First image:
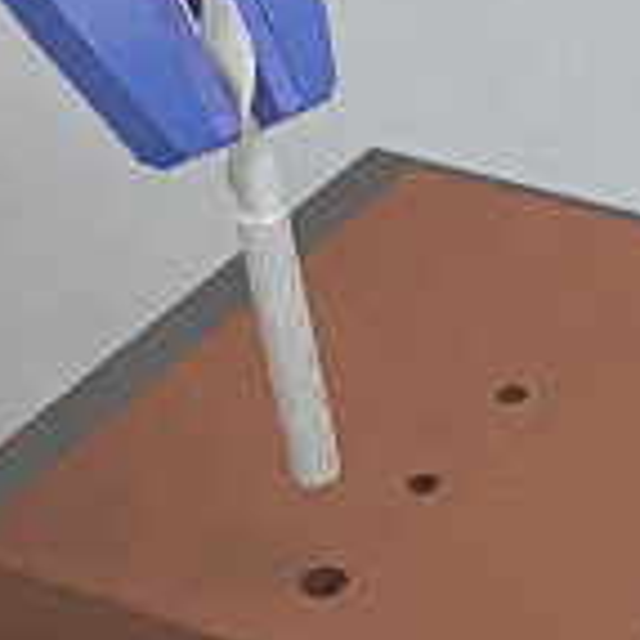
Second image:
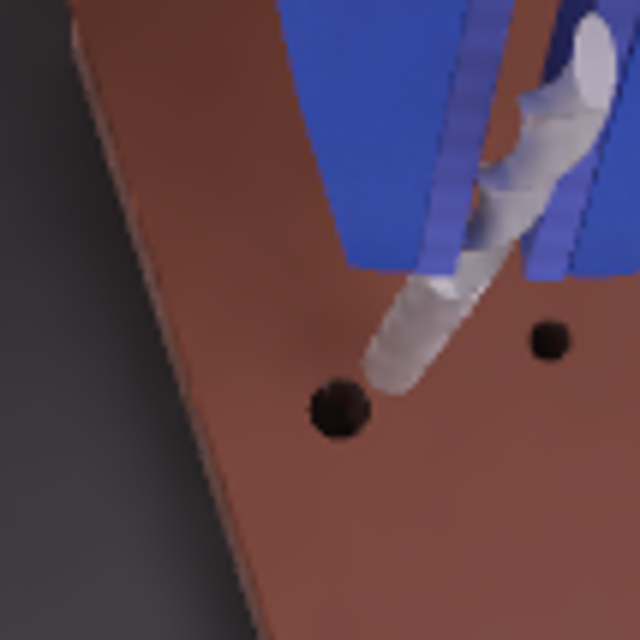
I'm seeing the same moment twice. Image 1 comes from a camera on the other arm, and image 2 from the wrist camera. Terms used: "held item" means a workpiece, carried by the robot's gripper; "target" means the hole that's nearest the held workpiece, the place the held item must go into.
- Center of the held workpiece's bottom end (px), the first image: [318, 477]
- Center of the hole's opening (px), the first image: [323, 581]
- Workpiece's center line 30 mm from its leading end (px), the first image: [238, 108]
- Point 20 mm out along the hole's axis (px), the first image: [282, 369]
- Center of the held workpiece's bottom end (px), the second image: [392, 364]
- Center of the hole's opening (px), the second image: [339, 409]
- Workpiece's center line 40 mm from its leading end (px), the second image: [538, 146]
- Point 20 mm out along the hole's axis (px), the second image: [372, 373]
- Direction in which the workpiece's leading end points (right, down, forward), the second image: [-0.04, 0.01, 1.00]
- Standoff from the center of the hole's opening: 8.0 mm
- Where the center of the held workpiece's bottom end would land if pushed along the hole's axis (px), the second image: [377, 379]
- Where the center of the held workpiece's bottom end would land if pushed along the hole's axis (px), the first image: [333, 557]

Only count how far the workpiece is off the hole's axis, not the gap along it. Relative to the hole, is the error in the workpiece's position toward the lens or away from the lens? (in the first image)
Away from the lens

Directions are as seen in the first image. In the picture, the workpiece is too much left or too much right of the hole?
Too much right

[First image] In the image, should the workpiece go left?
Yes

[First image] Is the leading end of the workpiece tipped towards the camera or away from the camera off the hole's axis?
Towards

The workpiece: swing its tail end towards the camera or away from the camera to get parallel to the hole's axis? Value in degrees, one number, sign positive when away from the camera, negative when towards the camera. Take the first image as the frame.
-7

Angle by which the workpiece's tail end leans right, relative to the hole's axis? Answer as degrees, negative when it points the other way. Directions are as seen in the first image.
-1

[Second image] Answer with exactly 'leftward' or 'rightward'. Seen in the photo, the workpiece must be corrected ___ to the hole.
leftward

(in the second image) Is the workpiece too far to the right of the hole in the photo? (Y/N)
Y
